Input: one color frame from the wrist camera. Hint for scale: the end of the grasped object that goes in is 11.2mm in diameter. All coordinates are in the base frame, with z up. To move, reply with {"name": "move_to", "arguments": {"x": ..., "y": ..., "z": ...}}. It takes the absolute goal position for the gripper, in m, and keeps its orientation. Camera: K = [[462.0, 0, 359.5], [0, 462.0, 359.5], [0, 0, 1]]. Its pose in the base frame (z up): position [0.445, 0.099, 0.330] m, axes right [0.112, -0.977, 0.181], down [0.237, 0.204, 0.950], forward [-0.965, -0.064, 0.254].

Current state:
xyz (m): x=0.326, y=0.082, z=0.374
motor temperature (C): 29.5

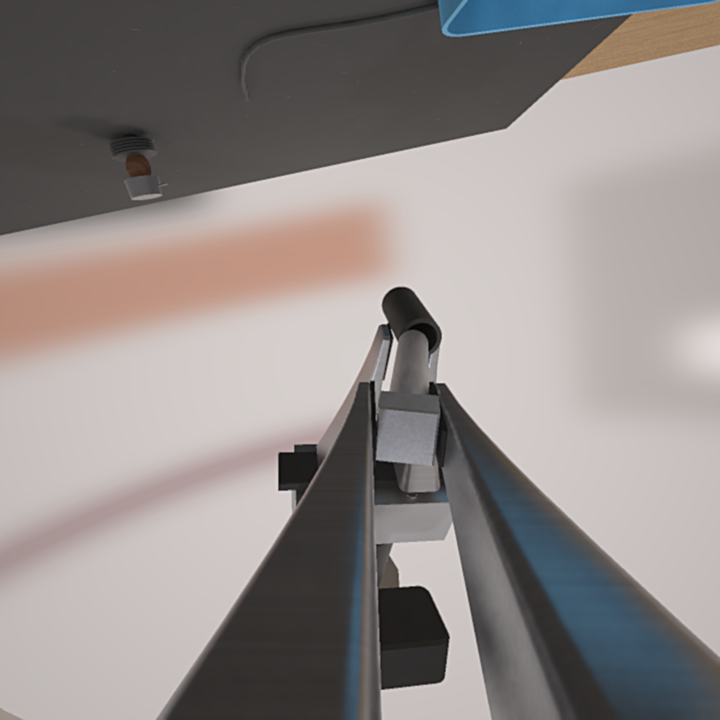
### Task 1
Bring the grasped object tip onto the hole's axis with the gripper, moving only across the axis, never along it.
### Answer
{"name": "move_to", "arguments": {"x": 0.326, "y": 0.078, "z": 0.374}}

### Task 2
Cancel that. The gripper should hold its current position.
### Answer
{"name": "move_to", "arguments": {"x": 0.326, "y": 0.082, "z": 0.374}}
